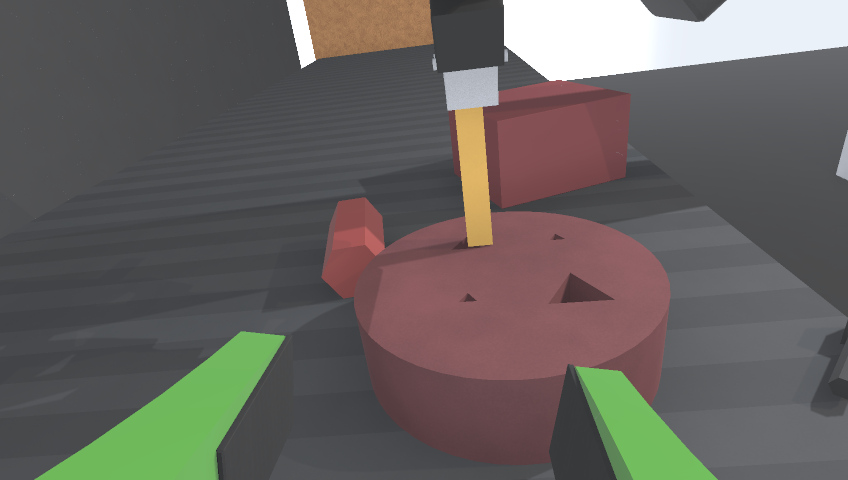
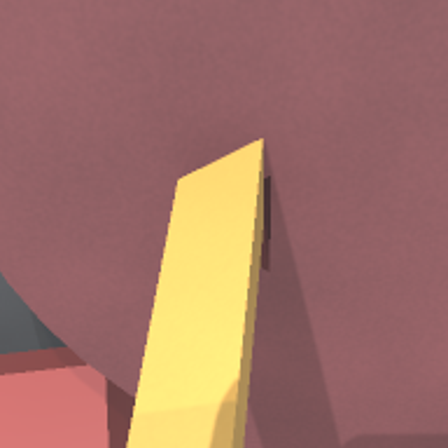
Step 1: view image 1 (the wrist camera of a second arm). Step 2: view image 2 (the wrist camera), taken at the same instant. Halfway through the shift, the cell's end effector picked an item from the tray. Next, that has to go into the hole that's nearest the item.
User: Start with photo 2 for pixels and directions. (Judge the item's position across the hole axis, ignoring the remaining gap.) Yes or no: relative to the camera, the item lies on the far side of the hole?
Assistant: No

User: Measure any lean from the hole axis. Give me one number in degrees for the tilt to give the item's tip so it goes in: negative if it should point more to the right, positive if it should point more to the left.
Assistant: +3°
